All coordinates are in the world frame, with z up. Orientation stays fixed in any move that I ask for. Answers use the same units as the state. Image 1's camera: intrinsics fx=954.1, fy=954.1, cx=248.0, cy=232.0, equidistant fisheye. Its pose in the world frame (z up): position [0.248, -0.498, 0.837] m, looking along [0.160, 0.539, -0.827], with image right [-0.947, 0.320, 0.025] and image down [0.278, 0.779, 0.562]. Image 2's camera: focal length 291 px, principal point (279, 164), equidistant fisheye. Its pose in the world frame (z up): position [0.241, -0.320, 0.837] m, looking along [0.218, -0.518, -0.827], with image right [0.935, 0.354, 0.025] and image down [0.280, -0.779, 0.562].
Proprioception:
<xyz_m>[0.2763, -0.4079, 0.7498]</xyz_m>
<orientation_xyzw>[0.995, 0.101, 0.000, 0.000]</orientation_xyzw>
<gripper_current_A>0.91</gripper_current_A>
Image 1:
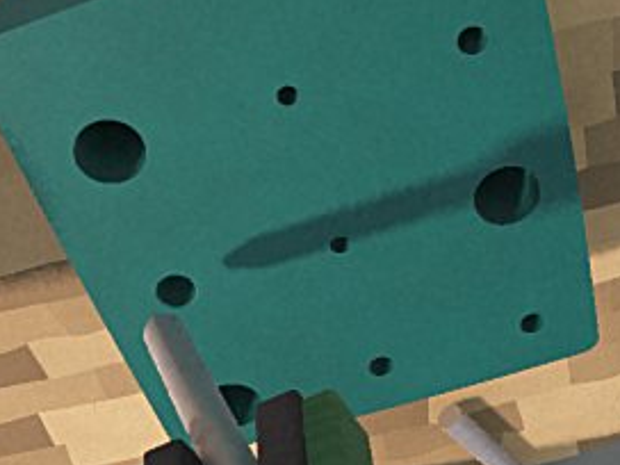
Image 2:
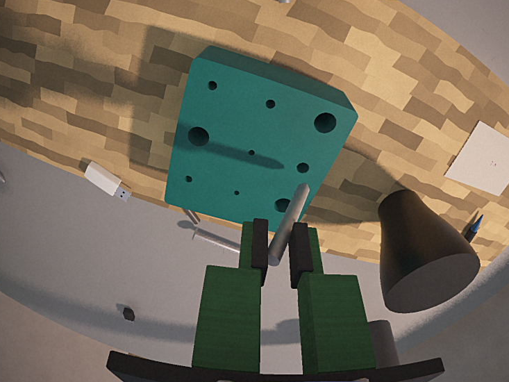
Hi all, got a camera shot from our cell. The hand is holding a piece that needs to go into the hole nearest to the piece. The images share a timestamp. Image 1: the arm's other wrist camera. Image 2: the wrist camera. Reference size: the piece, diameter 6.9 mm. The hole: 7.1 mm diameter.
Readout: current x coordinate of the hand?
0.2763
